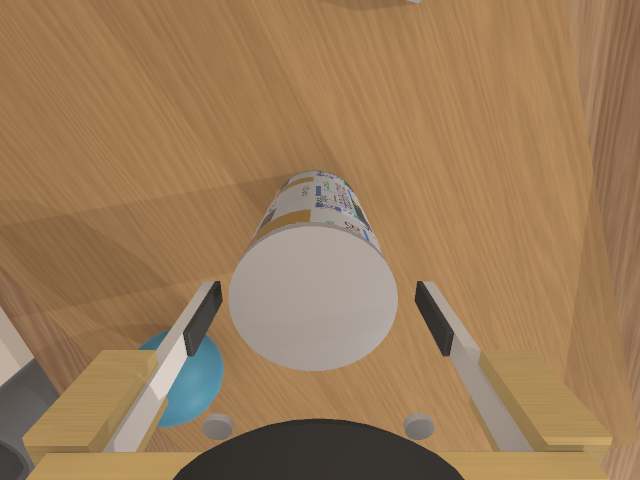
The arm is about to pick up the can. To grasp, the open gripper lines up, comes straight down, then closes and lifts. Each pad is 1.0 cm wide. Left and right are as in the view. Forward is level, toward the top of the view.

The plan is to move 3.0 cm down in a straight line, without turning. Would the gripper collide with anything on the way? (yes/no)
no
